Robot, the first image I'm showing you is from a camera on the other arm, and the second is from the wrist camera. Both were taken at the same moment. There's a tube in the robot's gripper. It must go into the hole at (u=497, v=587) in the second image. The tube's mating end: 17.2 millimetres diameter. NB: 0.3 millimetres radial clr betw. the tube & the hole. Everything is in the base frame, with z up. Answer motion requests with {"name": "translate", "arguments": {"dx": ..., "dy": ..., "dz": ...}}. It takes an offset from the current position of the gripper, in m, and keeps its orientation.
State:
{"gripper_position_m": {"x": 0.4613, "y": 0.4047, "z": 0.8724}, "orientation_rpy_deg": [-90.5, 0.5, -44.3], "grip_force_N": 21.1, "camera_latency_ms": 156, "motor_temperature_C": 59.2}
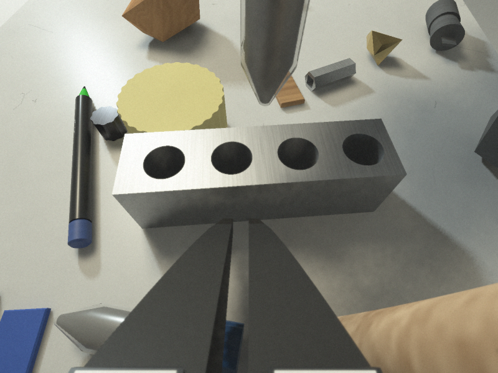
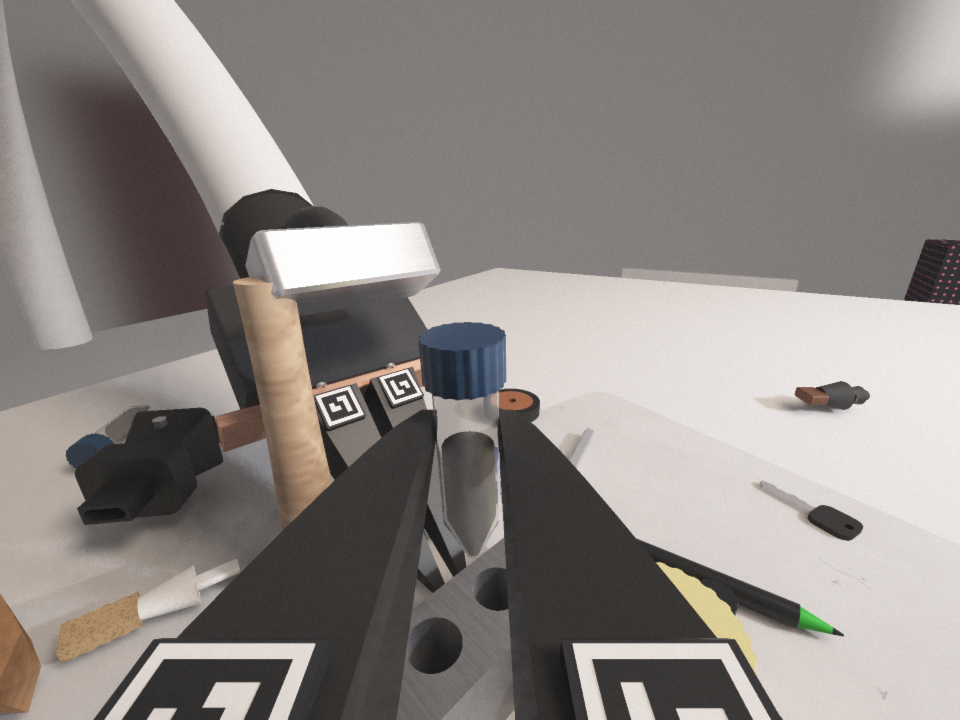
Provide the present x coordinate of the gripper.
0.4613 m
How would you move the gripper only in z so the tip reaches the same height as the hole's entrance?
{"name": "translate", "arguments": {"dx": 0.0000, "dy": 0.0000, "dz": -0.0273}}
